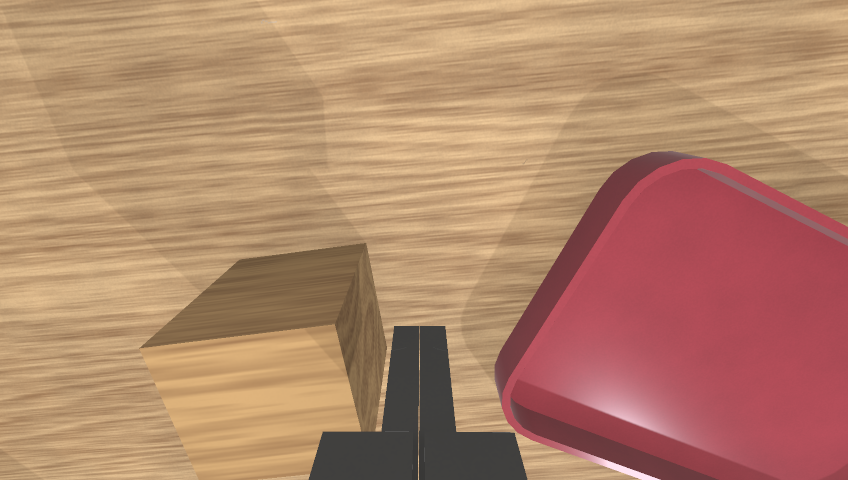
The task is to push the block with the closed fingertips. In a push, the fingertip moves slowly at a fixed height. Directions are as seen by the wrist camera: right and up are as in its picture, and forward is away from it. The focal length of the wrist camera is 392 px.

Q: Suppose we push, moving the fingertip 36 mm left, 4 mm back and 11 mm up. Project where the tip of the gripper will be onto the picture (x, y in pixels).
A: [293, 323]

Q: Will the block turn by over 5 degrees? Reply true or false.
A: true

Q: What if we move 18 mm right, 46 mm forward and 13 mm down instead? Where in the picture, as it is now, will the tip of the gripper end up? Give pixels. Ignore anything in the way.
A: [464, 356]

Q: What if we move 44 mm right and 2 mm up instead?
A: [566, 351]
